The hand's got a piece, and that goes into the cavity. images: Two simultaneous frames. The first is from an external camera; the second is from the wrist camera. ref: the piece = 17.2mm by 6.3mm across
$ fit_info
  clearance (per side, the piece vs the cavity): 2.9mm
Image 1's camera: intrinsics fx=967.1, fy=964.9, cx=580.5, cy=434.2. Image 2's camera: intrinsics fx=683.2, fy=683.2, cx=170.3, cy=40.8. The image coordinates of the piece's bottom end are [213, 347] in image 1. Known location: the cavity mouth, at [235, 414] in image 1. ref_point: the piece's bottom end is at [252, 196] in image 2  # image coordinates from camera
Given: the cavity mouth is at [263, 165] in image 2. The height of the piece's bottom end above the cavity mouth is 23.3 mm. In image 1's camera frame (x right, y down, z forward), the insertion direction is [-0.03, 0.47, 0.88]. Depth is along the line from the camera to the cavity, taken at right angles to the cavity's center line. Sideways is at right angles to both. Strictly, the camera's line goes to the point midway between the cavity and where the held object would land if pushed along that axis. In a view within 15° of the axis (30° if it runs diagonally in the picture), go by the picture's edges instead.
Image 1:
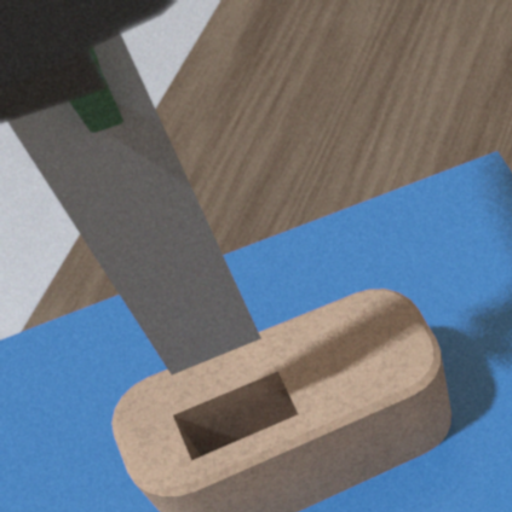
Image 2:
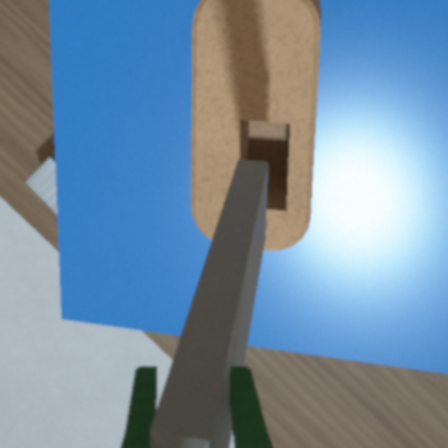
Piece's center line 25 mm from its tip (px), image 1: [167, 263]
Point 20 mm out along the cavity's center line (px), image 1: [206, 363]
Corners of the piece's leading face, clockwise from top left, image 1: [169, 354], [248, 323], [256, 339], [176, 371]
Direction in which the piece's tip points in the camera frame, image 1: [-0.03, 0.47, 0.88]
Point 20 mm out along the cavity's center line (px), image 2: [255, 201]
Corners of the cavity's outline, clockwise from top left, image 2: [240, 119], [290, 123], [286, 211], [238, 206]
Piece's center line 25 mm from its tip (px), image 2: [238, 256]
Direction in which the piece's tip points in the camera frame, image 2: [0.22, -0.21, 0.95]
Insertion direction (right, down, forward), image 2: [0.22, -0.21, 0.95]
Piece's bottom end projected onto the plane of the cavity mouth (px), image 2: [262, 156]
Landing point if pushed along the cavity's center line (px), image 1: [246, 408]

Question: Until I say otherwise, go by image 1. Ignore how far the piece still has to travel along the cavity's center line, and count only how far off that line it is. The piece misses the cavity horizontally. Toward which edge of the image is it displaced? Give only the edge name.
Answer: right

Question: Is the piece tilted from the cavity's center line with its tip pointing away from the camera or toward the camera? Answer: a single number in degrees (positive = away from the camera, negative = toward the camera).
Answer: 0

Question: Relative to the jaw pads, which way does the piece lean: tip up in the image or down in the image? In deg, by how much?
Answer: Down, 12°

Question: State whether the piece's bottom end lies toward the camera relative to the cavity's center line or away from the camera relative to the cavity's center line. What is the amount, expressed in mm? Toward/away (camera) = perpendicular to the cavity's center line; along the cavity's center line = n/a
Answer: Away, 0.3 mm

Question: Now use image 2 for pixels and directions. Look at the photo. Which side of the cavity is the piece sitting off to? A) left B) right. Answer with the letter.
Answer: A

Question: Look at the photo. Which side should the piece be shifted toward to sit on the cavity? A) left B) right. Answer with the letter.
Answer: B

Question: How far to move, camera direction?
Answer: 2.4 mm away from the camera.

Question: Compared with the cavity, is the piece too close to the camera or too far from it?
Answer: Too close
